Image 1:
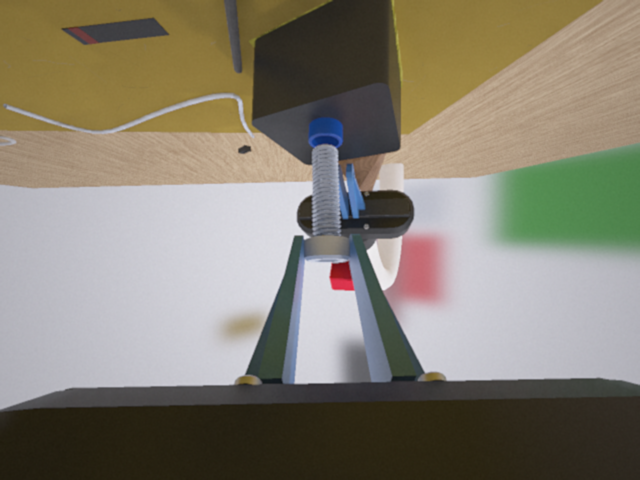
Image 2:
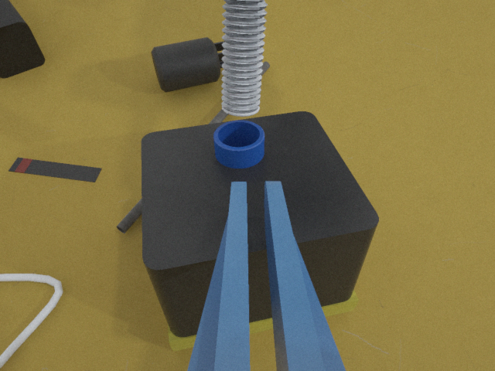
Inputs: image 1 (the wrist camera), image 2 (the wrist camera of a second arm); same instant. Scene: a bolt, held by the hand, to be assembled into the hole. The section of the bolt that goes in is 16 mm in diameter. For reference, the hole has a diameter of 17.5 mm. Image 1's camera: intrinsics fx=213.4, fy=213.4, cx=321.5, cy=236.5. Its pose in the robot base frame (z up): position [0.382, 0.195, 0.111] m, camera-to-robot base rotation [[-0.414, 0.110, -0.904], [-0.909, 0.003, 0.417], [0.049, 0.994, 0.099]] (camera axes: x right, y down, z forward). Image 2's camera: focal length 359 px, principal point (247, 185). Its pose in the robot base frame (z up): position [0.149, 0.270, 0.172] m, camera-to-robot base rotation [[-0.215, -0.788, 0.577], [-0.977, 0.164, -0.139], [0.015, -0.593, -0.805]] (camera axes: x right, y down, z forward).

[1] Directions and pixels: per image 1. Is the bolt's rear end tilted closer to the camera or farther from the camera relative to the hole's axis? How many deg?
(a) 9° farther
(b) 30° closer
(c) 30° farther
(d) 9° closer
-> d
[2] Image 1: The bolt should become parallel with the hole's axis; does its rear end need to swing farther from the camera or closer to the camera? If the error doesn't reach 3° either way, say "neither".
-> farther
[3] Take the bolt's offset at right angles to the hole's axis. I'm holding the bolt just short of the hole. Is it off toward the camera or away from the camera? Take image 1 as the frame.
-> It's off toward the camera.
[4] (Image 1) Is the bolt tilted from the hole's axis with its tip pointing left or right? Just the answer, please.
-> left
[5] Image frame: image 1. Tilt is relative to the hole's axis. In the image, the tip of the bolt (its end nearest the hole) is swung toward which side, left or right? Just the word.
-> left
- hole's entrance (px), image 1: (325, 142)
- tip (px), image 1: (324, 152)
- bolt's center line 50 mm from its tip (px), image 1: (326, 232)
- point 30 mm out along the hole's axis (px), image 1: (324, 189)
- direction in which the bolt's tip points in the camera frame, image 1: [-0.02, -0.98, 0.21]
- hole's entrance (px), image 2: (238, 134)
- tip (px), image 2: (240, 108)
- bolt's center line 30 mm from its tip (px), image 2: (243, 31)
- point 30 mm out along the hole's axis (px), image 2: (235, 65)
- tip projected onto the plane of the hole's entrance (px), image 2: (241, 126)
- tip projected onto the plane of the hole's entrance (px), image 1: (325, 138)
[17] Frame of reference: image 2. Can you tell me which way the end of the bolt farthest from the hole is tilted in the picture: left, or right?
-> Right
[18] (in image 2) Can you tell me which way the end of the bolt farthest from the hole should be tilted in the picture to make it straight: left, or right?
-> Left
